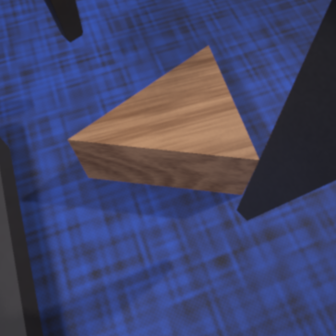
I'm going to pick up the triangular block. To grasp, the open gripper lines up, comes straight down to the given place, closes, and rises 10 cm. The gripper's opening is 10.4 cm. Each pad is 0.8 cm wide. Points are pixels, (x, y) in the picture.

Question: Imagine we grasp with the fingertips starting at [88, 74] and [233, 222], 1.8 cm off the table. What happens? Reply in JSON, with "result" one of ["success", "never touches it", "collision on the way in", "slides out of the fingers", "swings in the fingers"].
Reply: {"result": "success"}
